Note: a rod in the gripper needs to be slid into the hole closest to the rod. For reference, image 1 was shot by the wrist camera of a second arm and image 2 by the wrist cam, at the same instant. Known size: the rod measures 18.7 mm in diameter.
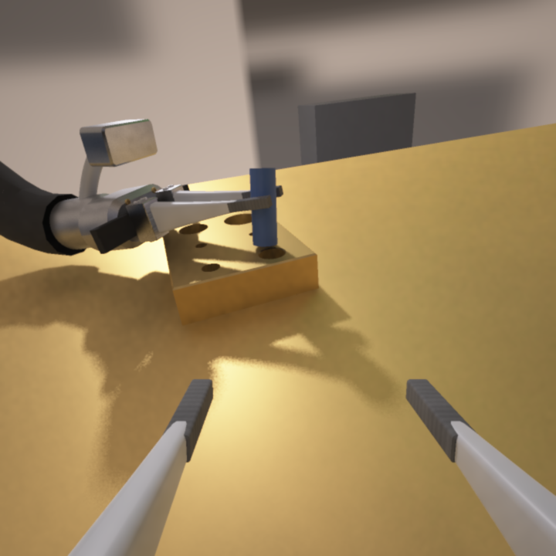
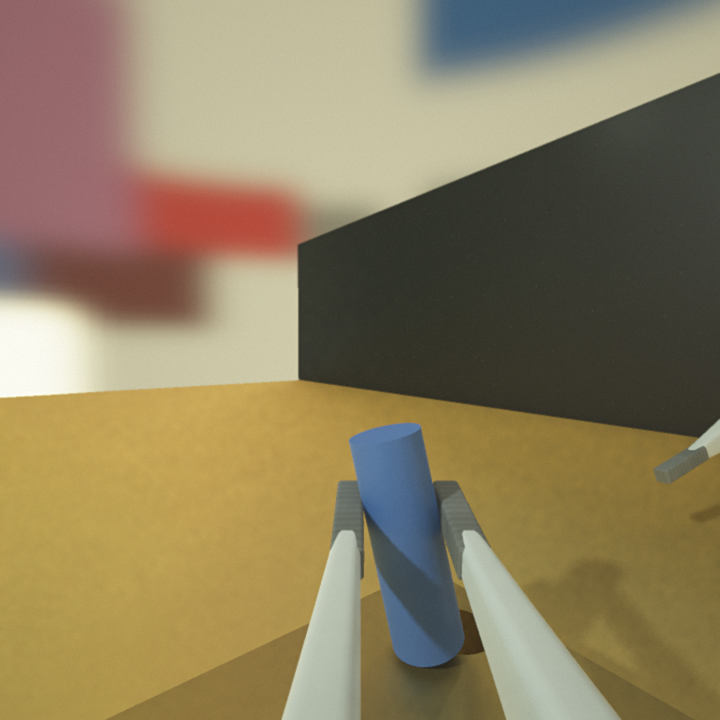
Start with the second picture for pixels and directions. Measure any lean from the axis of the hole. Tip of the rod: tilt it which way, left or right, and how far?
11.8° to the left

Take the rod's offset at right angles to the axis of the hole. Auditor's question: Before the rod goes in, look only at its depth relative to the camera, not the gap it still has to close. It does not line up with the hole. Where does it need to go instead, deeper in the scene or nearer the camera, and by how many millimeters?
Deeper in the scene, 10.0 mm

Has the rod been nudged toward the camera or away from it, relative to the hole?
Toward it
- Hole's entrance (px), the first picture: [271, 253]
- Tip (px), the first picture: [265, 244]
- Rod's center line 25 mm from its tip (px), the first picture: [263, 210]
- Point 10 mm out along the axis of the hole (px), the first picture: [270, 240]
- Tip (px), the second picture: [427, 638]
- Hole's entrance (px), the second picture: [456, 627]
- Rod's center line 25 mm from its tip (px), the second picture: [408, 545]
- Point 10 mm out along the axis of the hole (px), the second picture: [457, 592]
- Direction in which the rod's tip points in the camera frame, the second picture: [0.21, 0.98, 0.03]
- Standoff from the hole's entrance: 2.8 mm
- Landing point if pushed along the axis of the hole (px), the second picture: [427, 648]
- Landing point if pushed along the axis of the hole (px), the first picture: [265, 247]
